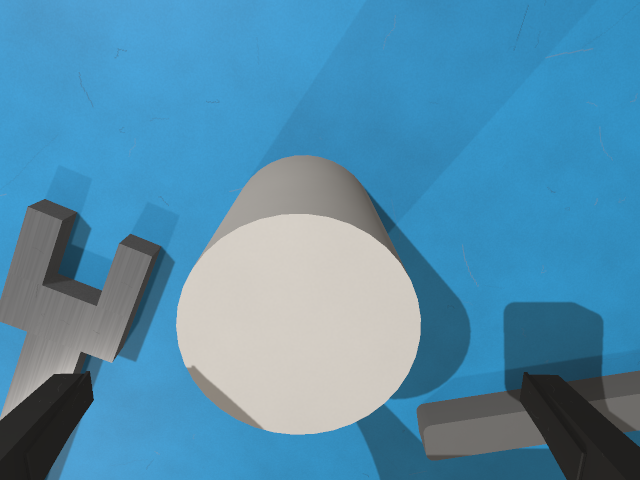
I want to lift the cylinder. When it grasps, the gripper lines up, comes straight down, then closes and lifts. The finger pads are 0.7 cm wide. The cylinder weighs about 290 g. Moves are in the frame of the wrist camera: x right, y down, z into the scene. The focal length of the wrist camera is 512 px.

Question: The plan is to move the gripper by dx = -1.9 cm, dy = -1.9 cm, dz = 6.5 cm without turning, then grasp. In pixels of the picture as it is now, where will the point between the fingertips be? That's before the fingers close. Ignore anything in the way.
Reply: [253, 270]

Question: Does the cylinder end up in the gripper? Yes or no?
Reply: No

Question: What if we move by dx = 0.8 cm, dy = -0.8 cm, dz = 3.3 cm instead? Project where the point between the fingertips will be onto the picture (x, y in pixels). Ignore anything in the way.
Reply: [340, 319]

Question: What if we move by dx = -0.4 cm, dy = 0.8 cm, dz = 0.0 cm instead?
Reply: [290, 426]
